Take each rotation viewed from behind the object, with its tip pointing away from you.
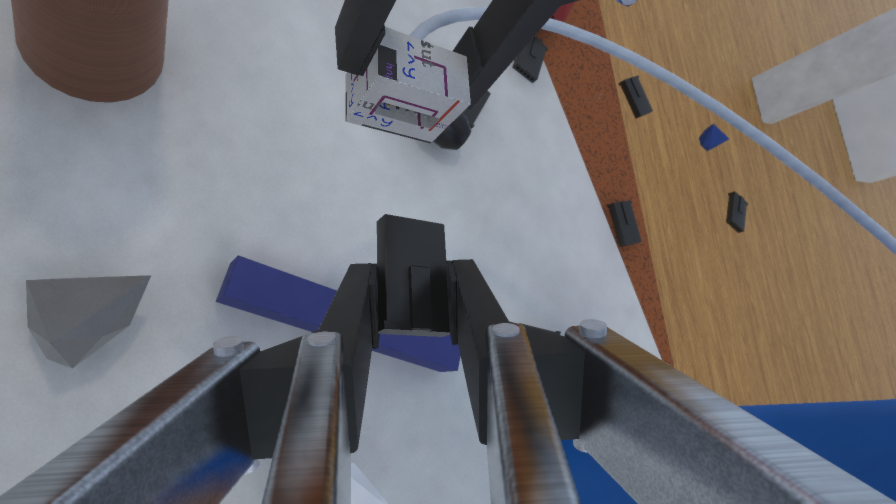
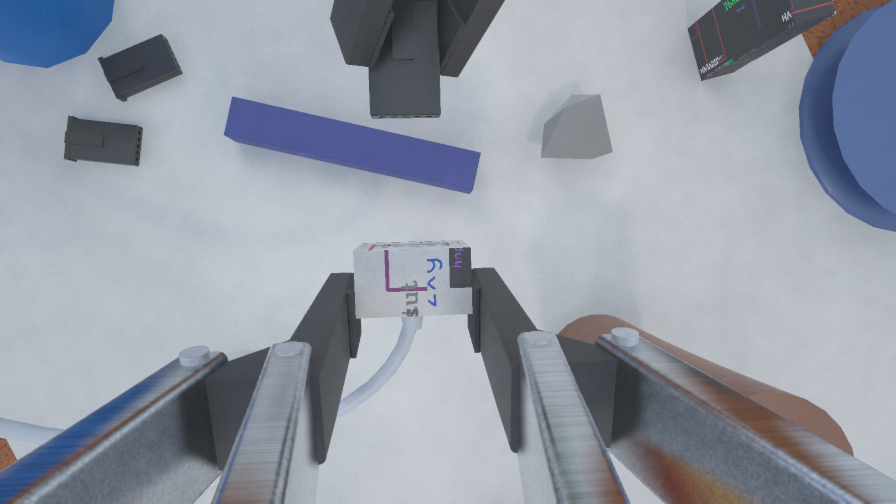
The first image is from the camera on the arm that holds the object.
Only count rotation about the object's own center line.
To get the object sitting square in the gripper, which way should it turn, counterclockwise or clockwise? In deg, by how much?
28 deg counterclockwise
